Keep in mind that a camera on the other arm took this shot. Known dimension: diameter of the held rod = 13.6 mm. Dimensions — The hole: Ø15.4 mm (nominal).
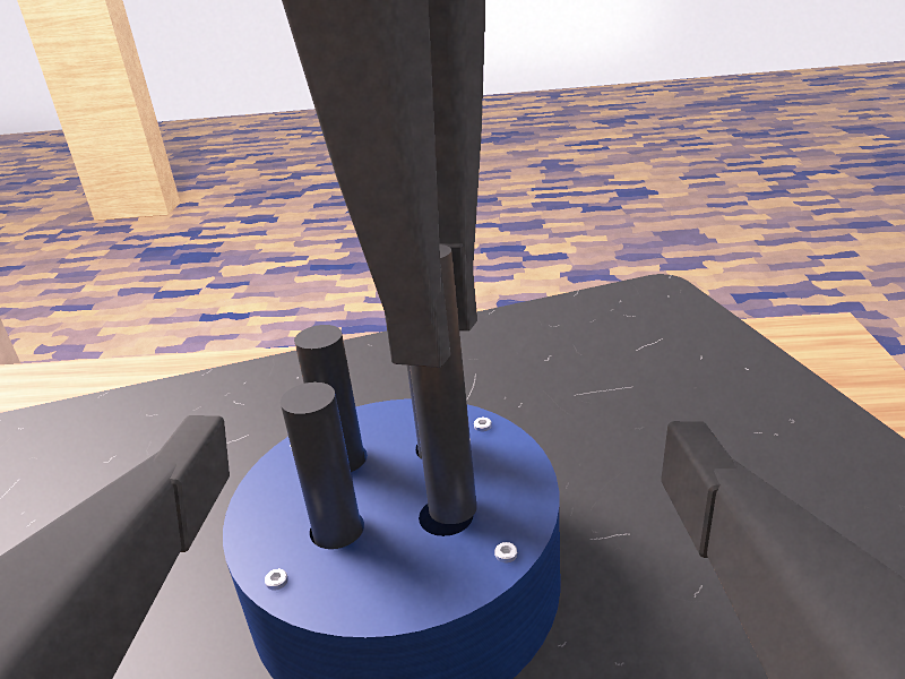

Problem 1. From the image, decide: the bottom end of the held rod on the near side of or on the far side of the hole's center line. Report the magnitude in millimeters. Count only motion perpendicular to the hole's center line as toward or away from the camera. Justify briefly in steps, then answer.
Tip at (453, 508), hole at (446, 515)
Gap along the axis ≈ 0.8 mm
Pushed straight in, it lands at (453, 510)
Its miss has a component of 4.3 px to the far side
Scale that way ≈ 2.51 px/mm
Offset = 4.3 / 2.51 = 1.7 mm
So: far side, 1.7 mm
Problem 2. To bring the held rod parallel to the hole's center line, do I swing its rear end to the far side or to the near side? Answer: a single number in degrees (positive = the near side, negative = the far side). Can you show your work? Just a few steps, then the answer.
Tip at (453, 508)
30 mm back along its center line: (442, 416)
If it were straight, that would be at (443, 423)
The difference has a component of 6.8 px to the far side
At about 2.27 px/mm, that's 6.8 / 2.27 = 3.0 mm
Its rear end leans asin(3.0 / 30) = 6° that way, so its tip points to the near side
So: 6
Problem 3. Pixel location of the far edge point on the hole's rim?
(443, 497)
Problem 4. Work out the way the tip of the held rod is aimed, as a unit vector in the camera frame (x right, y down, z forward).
[0.09, 0.91, 0.41]
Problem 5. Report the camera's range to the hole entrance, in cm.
21.1 cm
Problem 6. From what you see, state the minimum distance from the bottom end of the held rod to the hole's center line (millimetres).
2.8 mm
